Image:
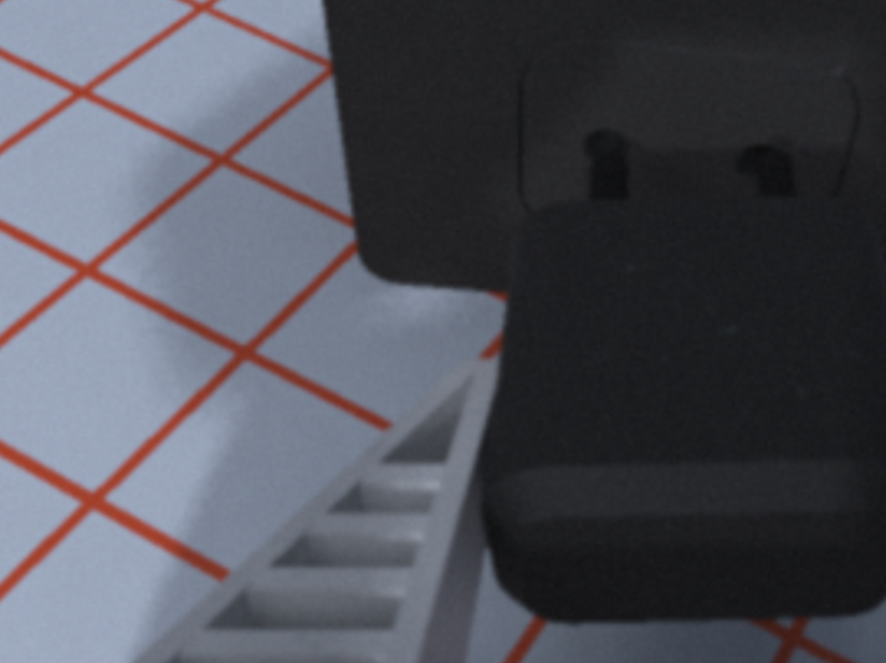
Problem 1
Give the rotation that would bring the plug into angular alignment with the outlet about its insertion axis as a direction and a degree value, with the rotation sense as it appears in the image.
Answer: clockwise 7 deg
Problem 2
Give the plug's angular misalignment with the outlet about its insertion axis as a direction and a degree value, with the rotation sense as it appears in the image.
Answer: anticlockwise 7 deg
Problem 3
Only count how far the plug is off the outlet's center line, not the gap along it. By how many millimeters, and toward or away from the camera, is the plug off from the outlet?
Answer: 6.2 mm toward the camera.
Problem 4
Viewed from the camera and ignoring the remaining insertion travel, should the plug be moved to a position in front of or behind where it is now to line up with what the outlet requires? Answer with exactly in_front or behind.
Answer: behind
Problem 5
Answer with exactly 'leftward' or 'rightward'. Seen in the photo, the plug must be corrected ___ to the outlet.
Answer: leftward
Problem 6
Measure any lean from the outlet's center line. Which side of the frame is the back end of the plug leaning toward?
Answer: Right
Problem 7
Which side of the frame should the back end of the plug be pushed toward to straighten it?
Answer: Left
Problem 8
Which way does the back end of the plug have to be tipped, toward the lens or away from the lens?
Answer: Away from the lens
